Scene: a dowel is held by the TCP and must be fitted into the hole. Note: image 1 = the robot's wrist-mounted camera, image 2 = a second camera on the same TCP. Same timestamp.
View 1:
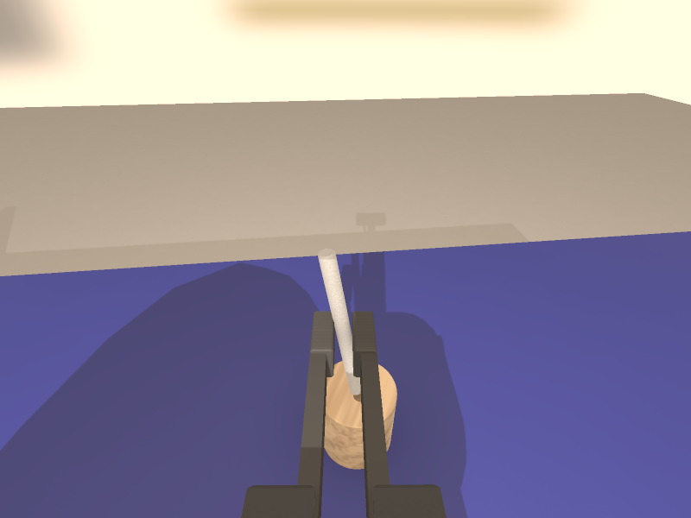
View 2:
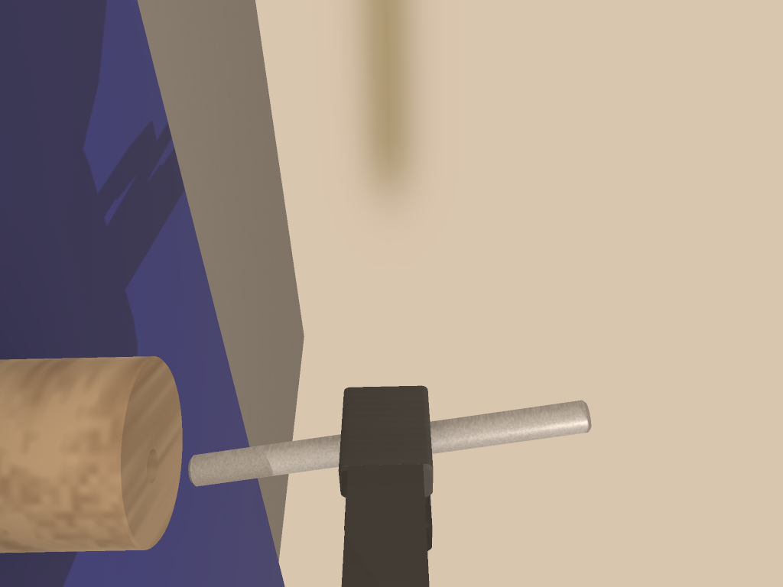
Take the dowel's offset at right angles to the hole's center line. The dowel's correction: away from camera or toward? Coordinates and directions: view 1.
Away from the camera.

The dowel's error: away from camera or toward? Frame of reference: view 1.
Toward the camera.

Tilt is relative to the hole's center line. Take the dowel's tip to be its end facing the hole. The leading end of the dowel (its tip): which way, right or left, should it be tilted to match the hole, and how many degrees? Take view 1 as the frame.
Left, 9°

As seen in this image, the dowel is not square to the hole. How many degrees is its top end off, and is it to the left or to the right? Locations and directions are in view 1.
9 degrees, to the left

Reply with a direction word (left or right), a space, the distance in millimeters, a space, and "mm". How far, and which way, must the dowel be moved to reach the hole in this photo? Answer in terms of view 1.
right 1.7 mm
